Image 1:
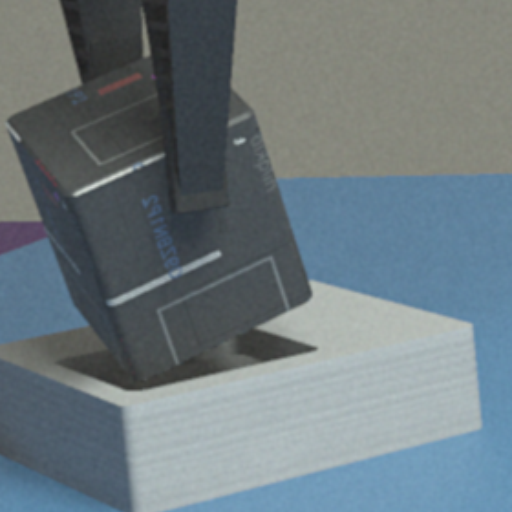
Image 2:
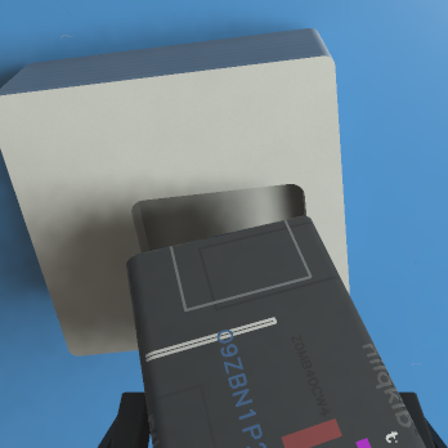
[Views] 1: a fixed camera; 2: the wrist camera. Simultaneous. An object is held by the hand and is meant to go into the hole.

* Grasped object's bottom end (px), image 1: (192, 300)
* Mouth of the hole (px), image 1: (186, 355)
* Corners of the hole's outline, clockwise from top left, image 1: (49, 361), (234, 321), (324, 349), (132, 393)
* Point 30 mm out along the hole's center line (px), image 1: (172, 230)
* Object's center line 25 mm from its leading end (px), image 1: (162, 214)
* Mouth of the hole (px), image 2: (227, 262)
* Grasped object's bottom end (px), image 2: (220, 284)
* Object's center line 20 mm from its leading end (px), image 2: (243, 362)
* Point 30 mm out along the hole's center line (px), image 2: (225, 352)
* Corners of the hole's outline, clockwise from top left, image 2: (128, 201), (303, 182), (316, 316), (160, 332)
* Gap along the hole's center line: 12.3 mm
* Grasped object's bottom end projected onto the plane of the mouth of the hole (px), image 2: (221, 252)
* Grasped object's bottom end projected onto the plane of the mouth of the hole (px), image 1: (198, 351)
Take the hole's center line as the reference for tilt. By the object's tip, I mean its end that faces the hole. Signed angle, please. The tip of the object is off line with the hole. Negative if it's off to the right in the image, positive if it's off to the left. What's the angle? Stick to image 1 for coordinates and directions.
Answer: -11°
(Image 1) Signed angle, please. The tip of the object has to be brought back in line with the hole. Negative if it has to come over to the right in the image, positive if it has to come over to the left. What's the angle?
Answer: 11°
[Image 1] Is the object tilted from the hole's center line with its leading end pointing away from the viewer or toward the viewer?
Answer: Away
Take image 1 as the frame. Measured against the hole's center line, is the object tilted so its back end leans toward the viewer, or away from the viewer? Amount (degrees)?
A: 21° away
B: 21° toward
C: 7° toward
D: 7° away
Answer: B
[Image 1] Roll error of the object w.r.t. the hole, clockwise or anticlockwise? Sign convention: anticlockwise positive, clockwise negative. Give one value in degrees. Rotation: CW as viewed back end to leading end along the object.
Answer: -7
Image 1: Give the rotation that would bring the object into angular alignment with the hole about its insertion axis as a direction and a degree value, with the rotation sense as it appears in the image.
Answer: anticlockwise 7 deg
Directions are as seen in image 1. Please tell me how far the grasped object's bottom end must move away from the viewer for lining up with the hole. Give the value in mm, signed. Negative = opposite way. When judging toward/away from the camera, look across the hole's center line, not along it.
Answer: -2.5
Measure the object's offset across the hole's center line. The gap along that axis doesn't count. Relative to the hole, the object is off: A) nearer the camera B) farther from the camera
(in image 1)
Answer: B
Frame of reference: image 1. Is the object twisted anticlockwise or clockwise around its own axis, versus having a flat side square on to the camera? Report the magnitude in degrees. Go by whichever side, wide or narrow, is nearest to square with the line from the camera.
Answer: 11° anticlockwise
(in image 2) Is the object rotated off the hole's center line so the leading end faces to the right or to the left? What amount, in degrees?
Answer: 17° left
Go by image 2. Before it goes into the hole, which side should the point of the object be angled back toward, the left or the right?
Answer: It should be angled back toward the right.
